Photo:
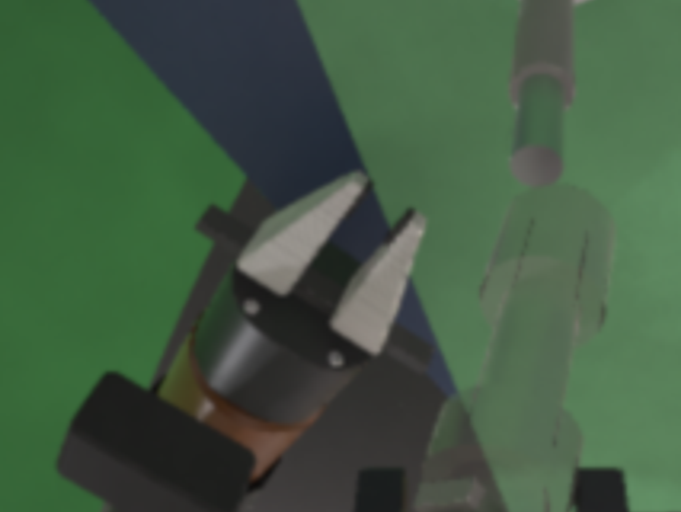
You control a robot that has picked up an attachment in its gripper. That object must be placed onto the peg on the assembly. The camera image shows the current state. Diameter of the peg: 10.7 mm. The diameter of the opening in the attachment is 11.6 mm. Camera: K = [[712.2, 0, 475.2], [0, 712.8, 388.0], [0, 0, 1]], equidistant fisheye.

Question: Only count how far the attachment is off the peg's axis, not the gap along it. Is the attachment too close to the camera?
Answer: No.
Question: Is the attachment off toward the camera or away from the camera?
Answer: away from the camera
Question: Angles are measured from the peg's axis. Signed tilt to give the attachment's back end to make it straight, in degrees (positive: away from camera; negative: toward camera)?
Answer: +5°
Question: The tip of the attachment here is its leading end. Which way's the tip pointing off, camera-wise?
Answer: Away from the camera.
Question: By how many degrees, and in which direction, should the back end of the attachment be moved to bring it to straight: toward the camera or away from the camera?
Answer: 5°, away from the camera
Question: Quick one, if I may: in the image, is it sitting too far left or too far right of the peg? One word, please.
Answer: right
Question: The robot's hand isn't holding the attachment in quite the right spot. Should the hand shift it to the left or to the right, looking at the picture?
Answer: It should shift it to the left.
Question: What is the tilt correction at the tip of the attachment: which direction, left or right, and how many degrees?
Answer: Left, 7°
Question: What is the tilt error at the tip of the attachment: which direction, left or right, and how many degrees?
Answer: Right, 7°
